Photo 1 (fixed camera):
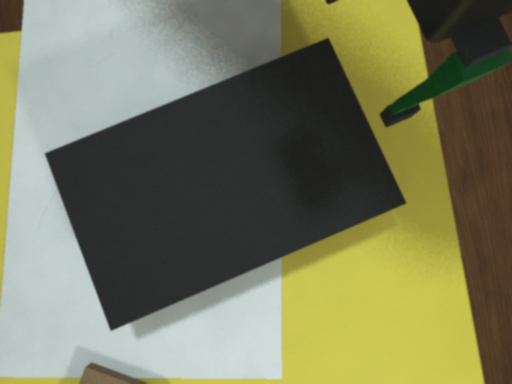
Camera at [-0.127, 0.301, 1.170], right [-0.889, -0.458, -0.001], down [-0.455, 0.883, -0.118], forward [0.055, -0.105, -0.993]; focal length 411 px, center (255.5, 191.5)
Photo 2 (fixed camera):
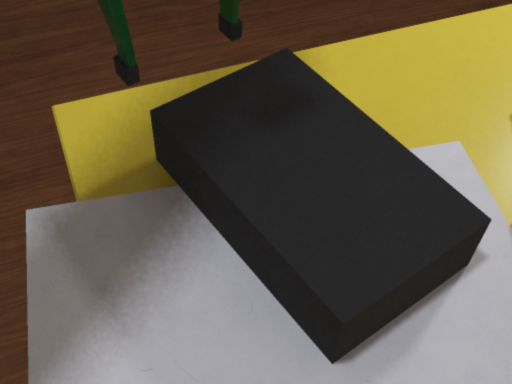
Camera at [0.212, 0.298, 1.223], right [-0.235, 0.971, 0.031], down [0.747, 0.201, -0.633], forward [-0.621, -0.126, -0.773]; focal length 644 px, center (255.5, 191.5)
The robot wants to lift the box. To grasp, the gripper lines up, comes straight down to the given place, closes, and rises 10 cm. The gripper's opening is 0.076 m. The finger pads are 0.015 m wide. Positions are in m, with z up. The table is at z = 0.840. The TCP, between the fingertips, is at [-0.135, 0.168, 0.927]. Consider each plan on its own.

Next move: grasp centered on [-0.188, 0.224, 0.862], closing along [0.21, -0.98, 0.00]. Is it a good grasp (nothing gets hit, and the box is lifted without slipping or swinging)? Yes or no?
No

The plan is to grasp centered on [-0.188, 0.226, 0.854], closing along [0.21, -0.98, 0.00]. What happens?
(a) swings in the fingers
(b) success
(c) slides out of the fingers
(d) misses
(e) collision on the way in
c
